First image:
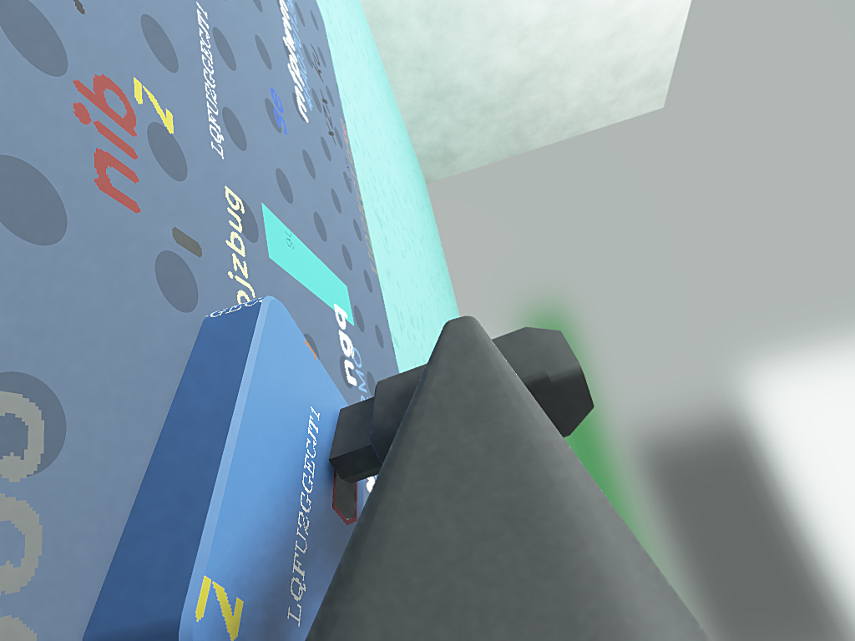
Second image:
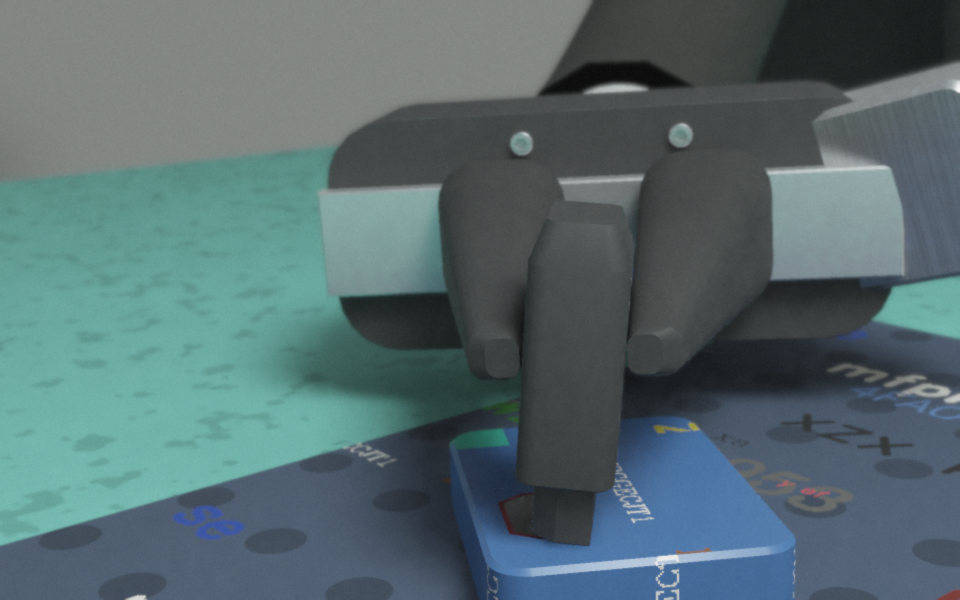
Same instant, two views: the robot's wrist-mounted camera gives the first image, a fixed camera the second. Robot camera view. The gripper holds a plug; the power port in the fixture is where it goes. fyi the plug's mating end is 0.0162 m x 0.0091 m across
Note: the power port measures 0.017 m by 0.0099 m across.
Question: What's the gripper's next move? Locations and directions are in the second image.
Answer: Swing the plug's rear end 5° left, pivoting on its tip. Roll it 15° counterclockwise, as seen from its rear end. Move the plug 4.0 mm left and 4.4 mm to the far side. Then guide it straight in.
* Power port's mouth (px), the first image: x=346, y=478
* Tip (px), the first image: x=344, y=448
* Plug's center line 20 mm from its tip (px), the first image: x=433, y=417
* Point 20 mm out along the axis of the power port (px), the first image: x=440, y=455
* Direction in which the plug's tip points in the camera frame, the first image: [-0.92, 0.35, 0.15]
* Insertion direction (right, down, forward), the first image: [-0.95, 0.27, 0.13]
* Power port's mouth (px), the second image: x=538, y=514
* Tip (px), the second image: x=564, y=521
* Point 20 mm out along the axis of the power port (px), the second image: x=535, y=396
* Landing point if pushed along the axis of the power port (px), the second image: x=564, y=525
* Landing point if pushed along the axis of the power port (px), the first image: x=341, y=449

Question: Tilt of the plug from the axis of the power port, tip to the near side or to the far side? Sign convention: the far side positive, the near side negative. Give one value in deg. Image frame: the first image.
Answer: 2

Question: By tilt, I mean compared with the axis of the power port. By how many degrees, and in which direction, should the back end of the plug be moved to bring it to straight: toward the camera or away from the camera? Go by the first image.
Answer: 2°, away from the camera
